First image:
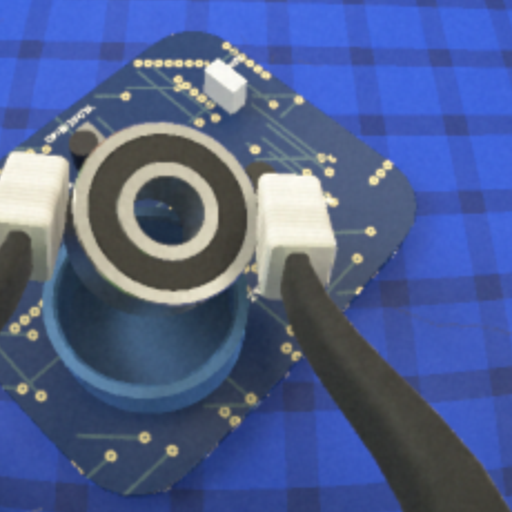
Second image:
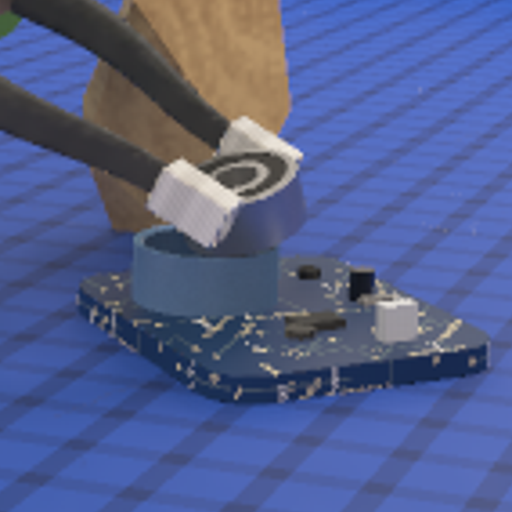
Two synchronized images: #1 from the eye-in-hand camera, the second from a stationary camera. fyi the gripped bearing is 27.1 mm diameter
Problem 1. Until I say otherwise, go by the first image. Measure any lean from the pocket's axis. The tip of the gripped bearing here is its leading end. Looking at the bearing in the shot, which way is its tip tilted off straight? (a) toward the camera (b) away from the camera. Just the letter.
b

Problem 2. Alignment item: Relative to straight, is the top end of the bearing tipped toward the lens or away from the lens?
The top end is tipped 13° toward the lens.

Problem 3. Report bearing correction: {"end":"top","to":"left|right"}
{"end":"top","to":"left"}

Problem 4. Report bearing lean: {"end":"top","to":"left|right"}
{"end":"top","to":"right"}

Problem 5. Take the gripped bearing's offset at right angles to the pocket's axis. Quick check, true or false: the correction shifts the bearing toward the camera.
True

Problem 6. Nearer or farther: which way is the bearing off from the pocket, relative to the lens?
Farther

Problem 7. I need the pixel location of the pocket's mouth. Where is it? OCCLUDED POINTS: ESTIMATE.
[144, 297]

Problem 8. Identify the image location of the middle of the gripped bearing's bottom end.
[150, 231]

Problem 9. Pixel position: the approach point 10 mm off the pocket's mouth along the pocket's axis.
[139, 274]

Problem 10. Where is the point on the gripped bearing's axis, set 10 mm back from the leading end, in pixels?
[166, 213]

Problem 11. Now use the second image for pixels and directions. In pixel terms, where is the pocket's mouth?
[206, 240]

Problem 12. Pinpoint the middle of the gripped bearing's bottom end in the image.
[246, 225]

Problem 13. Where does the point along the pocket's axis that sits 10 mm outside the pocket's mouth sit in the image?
[208, 195]

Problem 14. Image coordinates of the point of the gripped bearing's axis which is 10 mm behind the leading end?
[236, 184]

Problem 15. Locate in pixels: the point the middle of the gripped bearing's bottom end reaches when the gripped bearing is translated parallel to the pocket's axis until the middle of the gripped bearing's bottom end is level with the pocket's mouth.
[245, 246]

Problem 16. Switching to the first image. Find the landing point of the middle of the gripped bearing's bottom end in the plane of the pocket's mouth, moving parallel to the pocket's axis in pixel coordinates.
[152, 243]

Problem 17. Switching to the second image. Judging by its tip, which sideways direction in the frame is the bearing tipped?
Right

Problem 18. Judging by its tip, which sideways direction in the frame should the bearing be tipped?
Left
